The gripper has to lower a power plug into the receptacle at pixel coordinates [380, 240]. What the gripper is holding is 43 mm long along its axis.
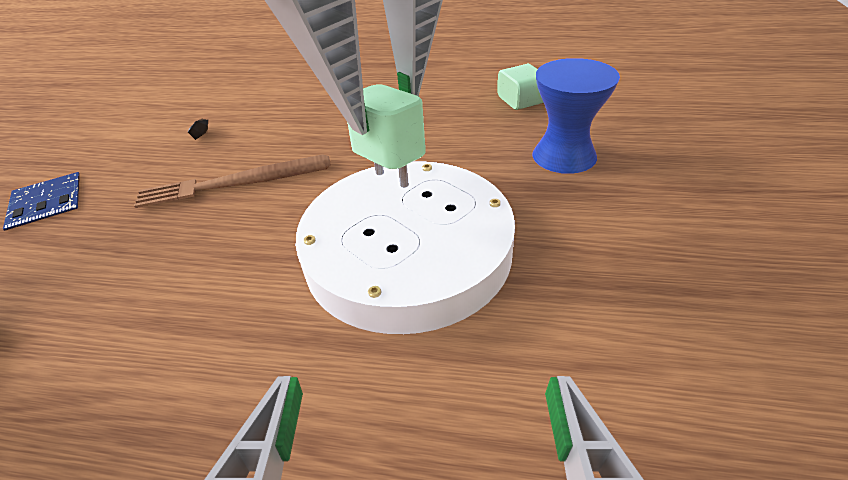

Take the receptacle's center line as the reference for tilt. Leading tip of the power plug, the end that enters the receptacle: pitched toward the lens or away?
Toward the lens

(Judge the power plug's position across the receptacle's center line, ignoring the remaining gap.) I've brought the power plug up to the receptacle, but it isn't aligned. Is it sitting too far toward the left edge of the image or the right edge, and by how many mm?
The right edge, 10.7 mm

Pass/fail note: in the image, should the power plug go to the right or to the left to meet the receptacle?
To the left

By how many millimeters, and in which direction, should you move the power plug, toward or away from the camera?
11.8 mm toward the camera

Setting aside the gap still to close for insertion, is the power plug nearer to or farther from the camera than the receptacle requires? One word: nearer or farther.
farther

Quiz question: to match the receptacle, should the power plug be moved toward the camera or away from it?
Toward it
